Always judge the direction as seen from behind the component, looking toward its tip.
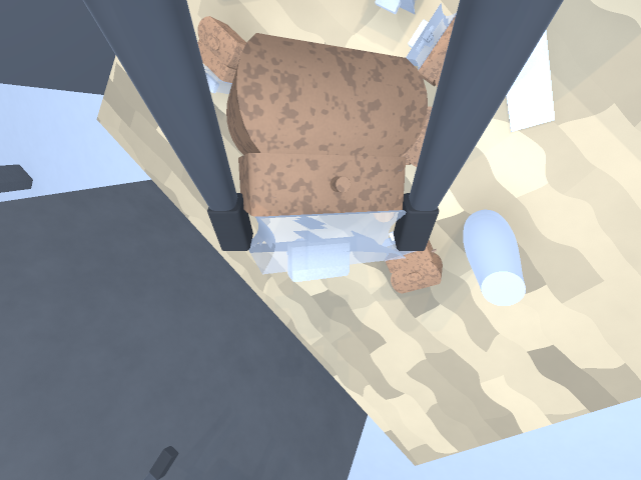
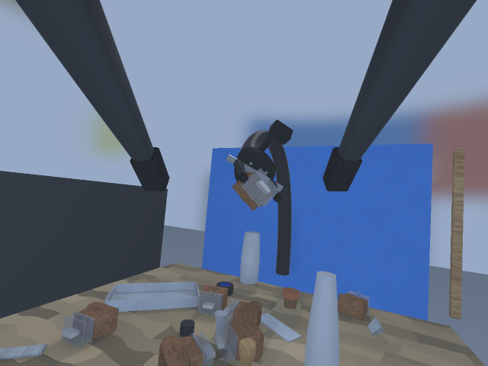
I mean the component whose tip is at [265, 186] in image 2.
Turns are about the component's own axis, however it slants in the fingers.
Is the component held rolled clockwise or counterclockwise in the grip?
counterclockwise

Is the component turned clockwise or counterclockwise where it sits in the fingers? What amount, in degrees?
counterclockwise, 21.0°
